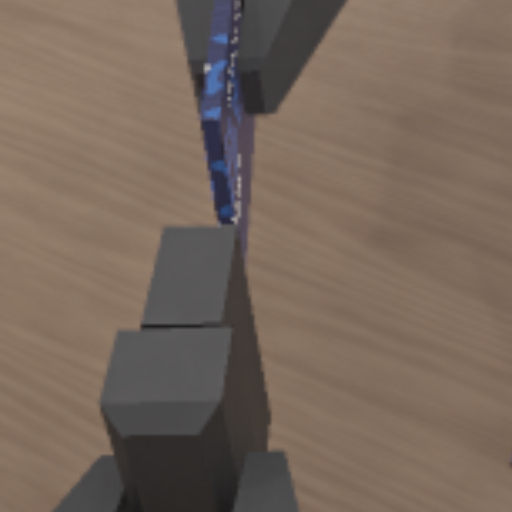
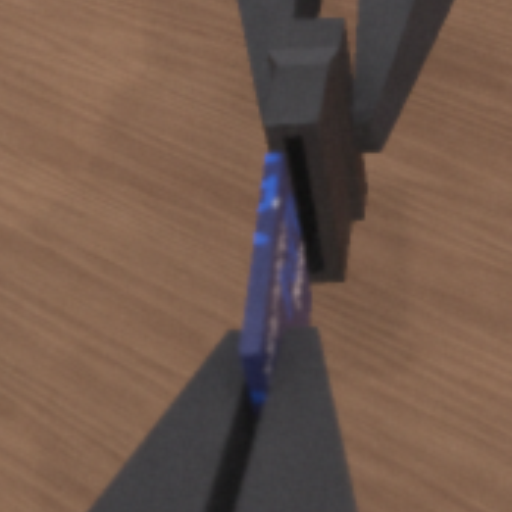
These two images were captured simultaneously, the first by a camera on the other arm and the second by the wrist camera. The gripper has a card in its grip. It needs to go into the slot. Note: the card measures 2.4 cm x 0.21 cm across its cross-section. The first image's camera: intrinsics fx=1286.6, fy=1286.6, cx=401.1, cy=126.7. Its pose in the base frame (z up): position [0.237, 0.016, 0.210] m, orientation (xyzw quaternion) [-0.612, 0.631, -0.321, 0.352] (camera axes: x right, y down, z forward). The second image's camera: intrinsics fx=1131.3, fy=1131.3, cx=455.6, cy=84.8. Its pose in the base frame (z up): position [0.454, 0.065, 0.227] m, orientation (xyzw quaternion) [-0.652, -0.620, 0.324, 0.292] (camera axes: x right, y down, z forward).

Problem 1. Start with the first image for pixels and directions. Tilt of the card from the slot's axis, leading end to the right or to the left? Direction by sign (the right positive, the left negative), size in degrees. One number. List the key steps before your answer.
Leading end at [223, 205]
30 mm back along its center line: [237, 54]
If it were straight, that would be at [251, 51]
The difference has a component of 13.6 px to the left
At about 7.77 px/mm, that's 13.6 / 7.77 = 1.8 mm
Its back end leans asin(1.8 / 30) = 3° that way, so its leading end points to the right
So: 3
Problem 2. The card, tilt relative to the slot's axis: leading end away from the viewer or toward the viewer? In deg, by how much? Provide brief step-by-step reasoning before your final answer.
Leading end at [223, 205]
30 mm back along its center line: [237, 54]
If it were straight, that would be at [251, 51]
The difference has a component of 5.0 px away from the viewer
At about 6.28 px/mm, that's 5.0 / 6.28 = 0.8 mm
Its back end leans asin(0.8 / 30) = 2° that way, so its leading end points toward the viewer
So: Toward, 2 degrees
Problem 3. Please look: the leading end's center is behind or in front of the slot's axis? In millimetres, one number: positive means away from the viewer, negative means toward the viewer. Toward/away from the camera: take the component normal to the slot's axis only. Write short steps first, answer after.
The first image: leading end at [223, 205], slot at [221, 324]
The second image: leading end at [290, 227], slot at [305, 207]
Let g be the gap along the axis, d the offset away from the first image's camera, and s the offset to the right in the first image
s ≈ -2.0 mm
In the first image it looks 13.0 mm out along the axis: 0.74 g - 0.68 d - 0.01 s = 13.0
In the second image it looks 2.8 mm out along the axis: 0.65 g + 0.66 d + 0.39 s = 2.8
Solving: g = 11.8 mm, d = -6.2 mm
So: -6.2
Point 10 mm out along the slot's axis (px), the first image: [232, 259]
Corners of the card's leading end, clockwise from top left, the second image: [265, 153], [282, 151], [312, 295], [296, 296]
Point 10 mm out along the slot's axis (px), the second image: [296, 256]
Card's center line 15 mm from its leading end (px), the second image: [281, 313]
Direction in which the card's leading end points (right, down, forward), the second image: [-0.06, -0.56, 0.83]
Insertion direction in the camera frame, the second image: [0.01, -0.55, 0.83]
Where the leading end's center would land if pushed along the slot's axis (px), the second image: [301, 169]
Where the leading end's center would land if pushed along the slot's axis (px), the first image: [209, 280]
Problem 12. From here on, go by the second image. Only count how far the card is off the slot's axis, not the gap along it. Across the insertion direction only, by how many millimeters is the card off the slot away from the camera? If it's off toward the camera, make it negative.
-6.4 mm
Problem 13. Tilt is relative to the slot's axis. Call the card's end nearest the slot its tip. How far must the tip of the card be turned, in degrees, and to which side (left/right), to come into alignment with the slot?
4 degrees, right
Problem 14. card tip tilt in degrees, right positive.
-4
